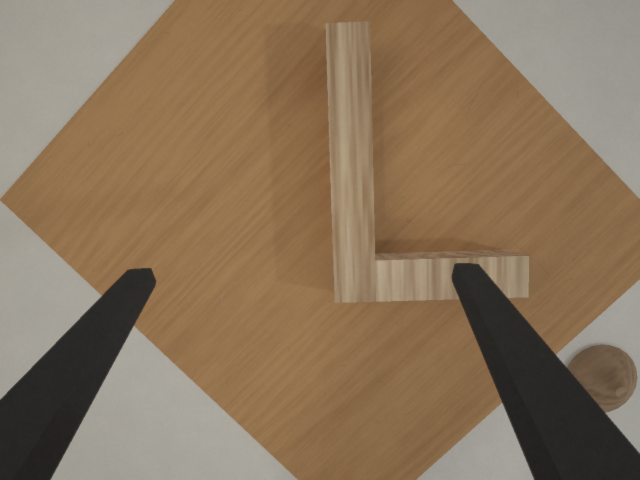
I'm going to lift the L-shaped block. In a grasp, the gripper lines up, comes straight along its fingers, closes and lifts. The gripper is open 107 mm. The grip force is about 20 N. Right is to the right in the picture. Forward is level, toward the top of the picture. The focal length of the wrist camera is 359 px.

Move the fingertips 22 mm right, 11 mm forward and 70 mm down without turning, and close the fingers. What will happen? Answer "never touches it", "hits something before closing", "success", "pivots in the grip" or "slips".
never touches it

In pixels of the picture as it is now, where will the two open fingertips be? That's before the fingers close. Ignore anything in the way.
[254, 231] and [449, 228]

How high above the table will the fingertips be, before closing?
32 mm
